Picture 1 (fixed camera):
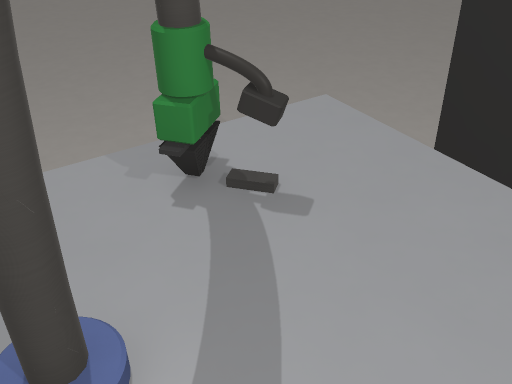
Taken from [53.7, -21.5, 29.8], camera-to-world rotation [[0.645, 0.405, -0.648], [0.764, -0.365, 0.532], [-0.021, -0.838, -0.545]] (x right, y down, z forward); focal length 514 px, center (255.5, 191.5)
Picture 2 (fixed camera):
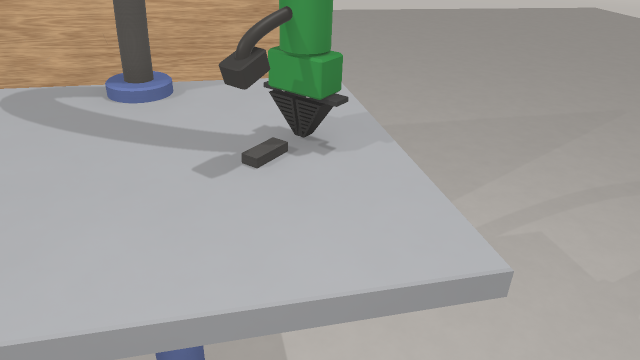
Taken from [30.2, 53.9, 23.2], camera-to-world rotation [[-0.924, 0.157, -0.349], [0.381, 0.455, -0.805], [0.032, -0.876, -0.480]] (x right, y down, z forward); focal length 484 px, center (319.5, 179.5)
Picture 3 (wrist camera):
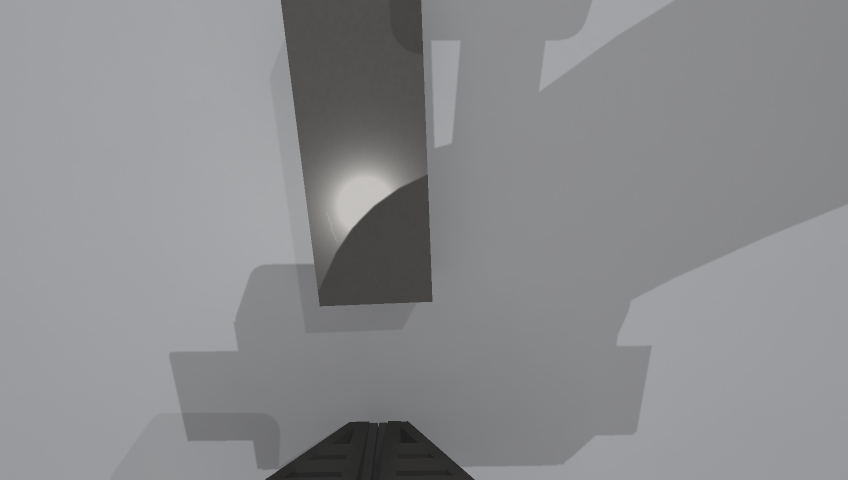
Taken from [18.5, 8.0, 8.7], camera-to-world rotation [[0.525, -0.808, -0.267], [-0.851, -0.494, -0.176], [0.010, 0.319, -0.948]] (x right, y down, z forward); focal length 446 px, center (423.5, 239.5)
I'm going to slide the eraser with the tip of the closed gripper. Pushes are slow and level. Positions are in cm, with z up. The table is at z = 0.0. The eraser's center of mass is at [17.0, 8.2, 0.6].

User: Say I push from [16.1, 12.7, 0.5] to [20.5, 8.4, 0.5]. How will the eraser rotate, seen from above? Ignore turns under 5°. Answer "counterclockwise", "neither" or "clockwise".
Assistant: clockwise
